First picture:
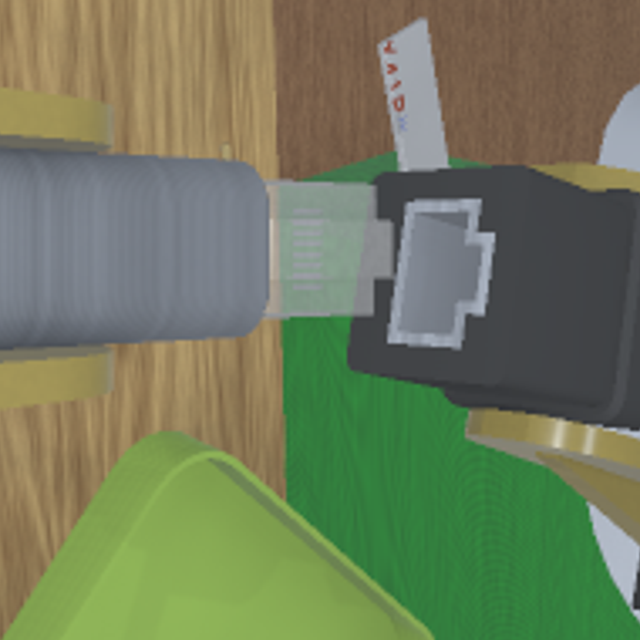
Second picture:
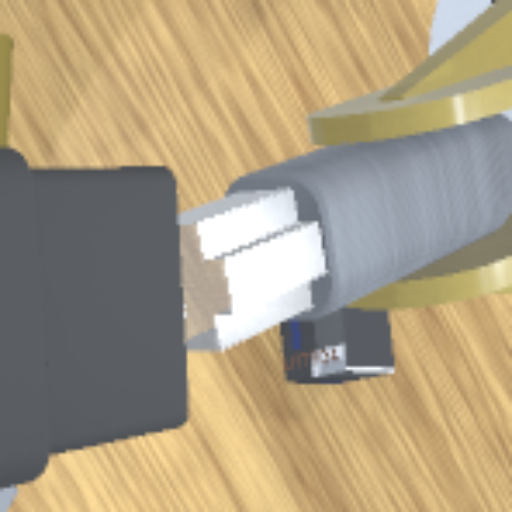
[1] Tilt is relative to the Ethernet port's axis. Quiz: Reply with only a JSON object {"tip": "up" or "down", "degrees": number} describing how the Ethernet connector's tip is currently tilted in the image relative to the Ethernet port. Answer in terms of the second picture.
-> {"tip": "down", "degrees": 11.2}
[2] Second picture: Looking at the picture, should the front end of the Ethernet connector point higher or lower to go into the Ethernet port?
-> higher
